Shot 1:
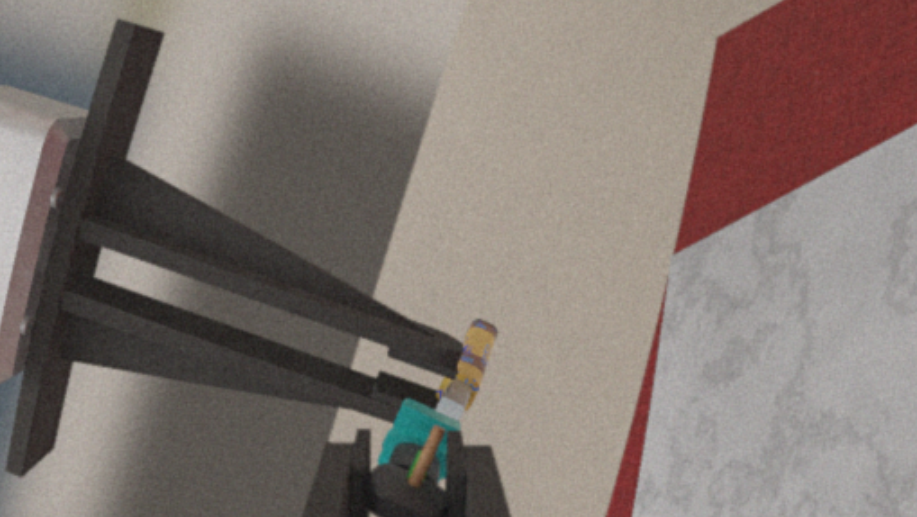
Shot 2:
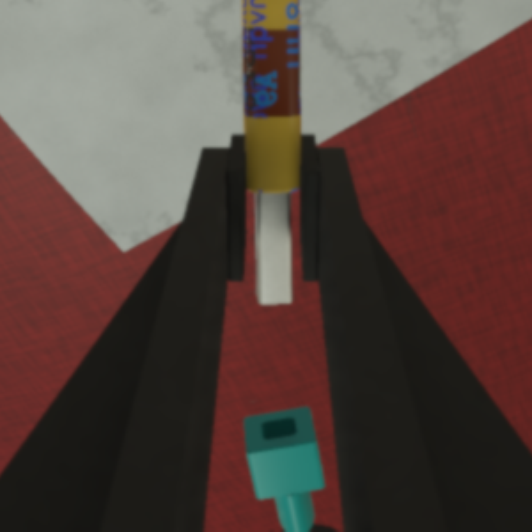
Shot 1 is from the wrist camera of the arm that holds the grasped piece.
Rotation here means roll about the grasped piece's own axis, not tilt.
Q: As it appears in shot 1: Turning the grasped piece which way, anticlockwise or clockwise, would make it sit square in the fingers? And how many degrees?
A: 23.0 deg anticlockwise
